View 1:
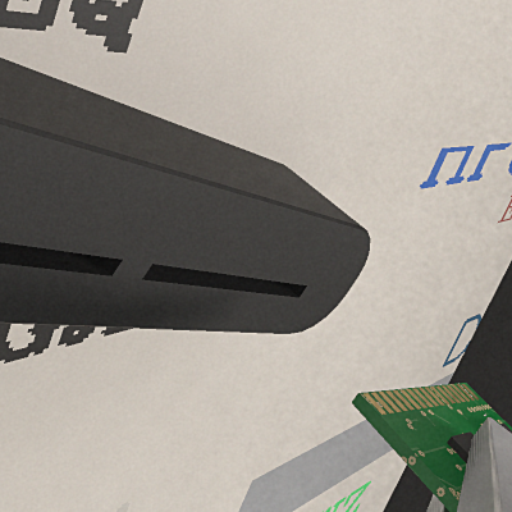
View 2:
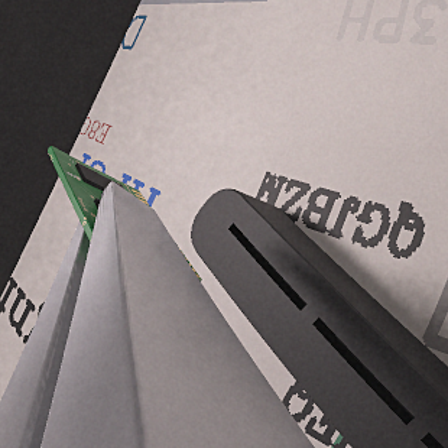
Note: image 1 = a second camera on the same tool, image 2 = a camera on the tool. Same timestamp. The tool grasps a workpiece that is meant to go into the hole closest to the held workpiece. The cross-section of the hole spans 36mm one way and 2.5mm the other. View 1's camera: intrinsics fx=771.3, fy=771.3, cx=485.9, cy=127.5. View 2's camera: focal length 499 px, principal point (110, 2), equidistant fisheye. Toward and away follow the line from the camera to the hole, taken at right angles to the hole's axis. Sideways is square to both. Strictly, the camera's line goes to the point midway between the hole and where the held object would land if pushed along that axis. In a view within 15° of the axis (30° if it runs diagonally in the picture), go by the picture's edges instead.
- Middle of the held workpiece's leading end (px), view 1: (416, 390)
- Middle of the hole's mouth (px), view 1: (236, 283)
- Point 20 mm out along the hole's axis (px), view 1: (324, 366)
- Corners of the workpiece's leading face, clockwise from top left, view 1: (358, 391), (465, 381), (459, 389), (350, 402)
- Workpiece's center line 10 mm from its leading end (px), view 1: (465, 441)
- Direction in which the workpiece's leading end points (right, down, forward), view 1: [-0.71, -0.55, 0.43]
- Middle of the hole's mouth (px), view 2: (264, 264)
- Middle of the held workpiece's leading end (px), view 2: (166, 234)
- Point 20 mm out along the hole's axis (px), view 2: (218, 252)
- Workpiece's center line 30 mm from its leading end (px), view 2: (70, 192)
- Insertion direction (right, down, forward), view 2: [0.76, 0.49, 0.43]
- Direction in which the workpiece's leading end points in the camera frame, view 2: [0.72, 0.55, 0.43]
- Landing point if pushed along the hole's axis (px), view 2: (241, 255)
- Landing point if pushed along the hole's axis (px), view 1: (280, 269)

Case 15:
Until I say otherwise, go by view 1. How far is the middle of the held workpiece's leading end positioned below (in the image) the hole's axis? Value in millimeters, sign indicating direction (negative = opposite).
-6

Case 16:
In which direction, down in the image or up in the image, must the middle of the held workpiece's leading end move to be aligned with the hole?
Down

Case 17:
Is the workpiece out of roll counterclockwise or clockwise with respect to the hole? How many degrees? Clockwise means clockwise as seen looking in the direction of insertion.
0 deg

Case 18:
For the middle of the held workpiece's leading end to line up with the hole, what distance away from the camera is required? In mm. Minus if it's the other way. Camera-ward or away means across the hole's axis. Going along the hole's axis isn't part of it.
-7

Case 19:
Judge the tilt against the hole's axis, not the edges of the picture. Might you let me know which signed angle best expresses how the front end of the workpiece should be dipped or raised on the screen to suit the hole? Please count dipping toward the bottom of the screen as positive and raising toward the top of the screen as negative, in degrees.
+4°

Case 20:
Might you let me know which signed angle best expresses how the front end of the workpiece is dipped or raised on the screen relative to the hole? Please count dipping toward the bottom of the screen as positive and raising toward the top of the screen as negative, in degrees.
-4°

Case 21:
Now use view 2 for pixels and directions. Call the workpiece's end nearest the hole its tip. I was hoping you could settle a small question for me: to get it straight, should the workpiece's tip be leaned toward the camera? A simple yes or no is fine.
Yes

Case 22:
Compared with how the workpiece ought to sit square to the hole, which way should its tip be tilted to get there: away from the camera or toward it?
Toward it
